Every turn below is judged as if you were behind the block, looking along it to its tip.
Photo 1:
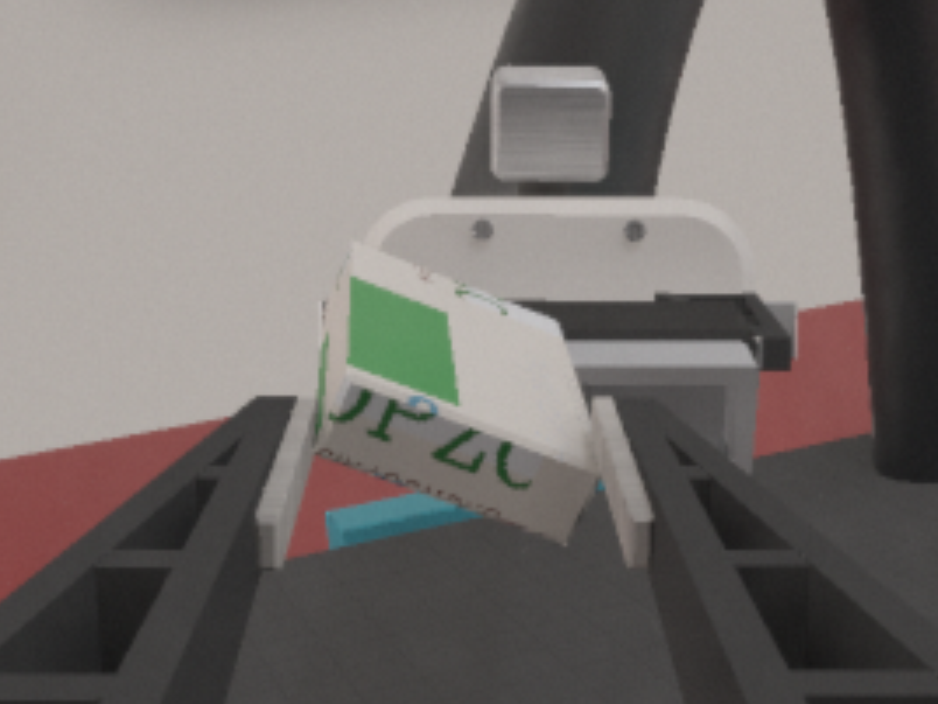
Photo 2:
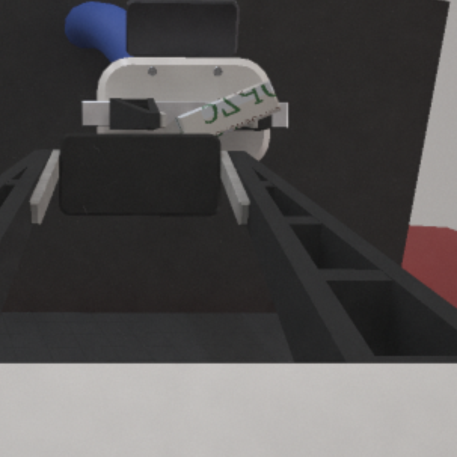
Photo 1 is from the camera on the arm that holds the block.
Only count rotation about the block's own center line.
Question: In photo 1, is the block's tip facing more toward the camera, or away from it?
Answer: Away

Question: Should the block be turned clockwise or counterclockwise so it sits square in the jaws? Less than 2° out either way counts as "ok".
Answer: Counterclockwise

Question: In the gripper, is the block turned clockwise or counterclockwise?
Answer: Clockwise
